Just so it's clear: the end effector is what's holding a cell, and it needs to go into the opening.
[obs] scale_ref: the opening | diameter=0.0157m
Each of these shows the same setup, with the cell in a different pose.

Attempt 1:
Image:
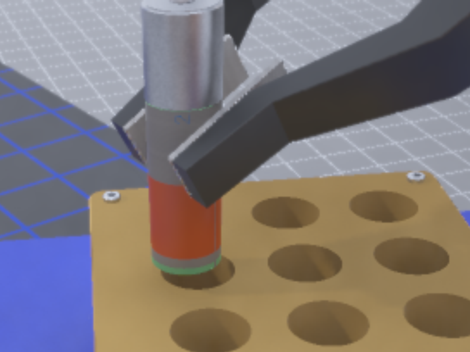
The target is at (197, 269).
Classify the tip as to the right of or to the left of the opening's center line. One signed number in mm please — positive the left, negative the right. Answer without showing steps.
2
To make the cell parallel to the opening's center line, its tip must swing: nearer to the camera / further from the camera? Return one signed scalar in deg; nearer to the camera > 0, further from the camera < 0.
-1
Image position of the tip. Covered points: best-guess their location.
(186, 258)

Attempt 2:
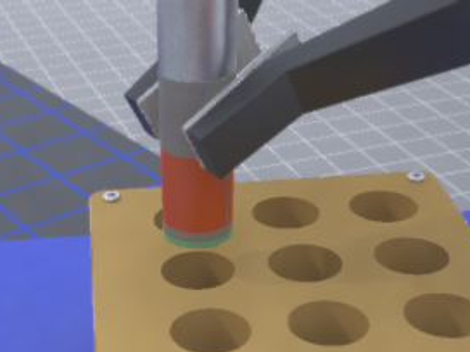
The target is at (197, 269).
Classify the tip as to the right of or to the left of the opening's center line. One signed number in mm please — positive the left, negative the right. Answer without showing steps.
0
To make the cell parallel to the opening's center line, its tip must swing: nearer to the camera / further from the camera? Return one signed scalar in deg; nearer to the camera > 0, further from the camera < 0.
0
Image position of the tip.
(197, 232)

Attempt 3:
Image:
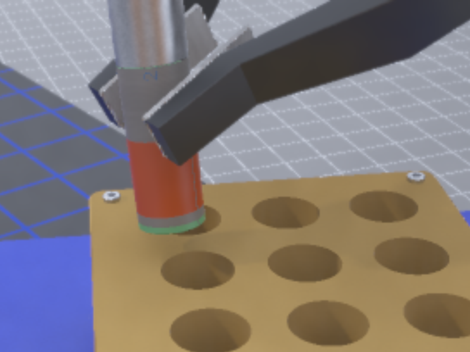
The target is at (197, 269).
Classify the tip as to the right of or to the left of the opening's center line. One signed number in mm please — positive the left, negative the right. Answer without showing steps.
5
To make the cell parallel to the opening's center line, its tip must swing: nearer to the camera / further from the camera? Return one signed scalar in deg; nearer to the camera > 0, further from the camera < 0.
-8
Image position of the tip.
(172, 223)

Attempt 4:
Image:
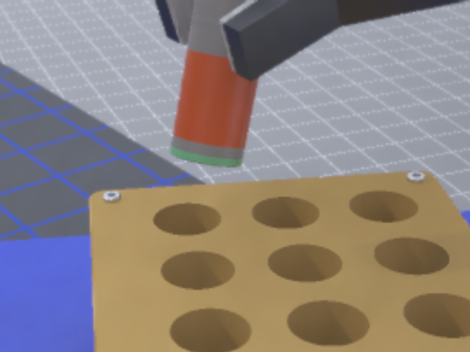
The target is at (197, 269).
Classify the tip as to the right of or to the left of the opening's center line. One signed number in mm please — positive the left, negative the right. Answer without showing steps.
-2
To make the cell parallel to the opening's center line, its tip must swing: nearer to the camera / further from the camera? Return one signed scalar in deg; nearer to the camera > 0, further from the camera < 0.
-16
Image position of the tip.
(205, 160)

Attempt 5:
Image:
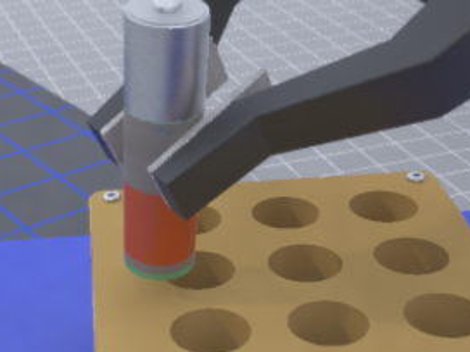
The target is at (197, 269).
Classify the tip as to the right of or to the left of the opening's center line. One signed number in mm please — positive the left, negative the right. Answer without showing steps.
8
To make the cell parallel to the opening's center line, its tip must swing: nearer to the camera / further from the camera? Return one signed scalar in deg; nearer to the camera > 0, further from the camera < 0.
5
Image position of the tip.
(159, 260)
